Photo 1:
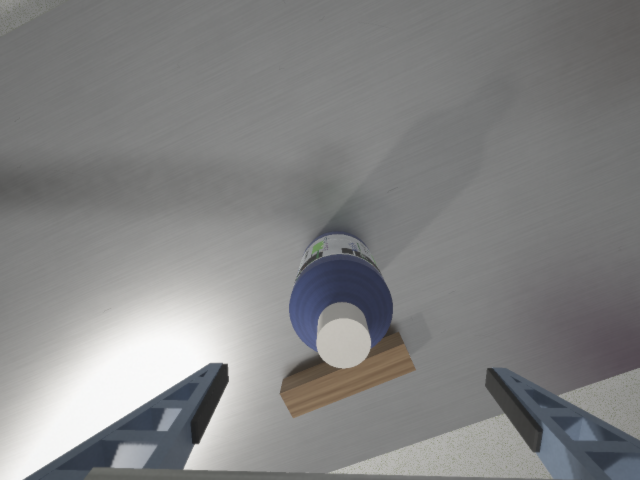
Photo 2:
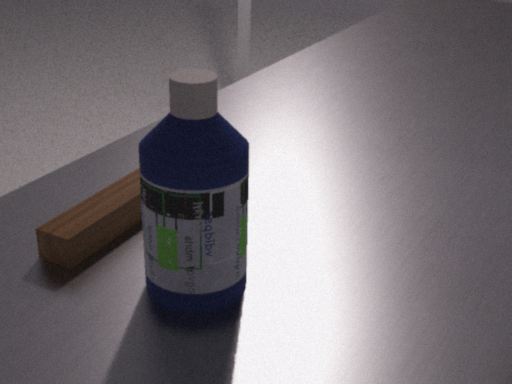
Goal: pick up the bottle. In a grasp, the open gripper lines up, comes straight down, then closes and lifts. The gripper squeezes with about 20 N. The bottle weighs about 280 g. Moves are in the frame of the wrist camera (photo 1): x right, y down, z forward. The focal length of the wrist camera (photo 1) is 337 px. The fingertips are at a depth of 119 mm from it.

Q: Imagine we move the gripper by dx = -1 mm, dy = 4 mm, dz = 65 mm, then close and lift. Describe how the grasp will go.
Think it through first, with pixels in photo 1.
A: Open fingertips: (259, 333) and (425, 336)
Their height above the table: 132 mm
Way in: clear.
The fingers overlap it by 10 mm from their tips.
Width at the pads: 27 mm
Once gripped, the pads press on it head-on.
Weight: about 280 g
Center of mass: (338, 287), 1 mm horizontally from the middle of where it's gripped
The pads can hold that.
Answer: It's held firmly, and lifts cleanly.

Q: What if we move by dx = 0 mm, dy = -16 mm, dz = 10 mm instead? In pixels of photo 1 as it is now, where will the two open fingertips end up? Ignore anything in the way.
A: (236, 320) and (472, 323)

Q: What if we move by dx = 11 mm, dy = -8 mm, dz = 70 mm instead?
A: (281, 308) and (442, 310)

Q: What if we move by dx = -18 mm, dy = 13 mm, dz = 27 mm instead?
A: (205, 378) and (413, 382)

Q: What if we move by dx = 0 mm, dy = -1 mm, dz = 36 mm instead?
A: (250, 339) and (446, 342)
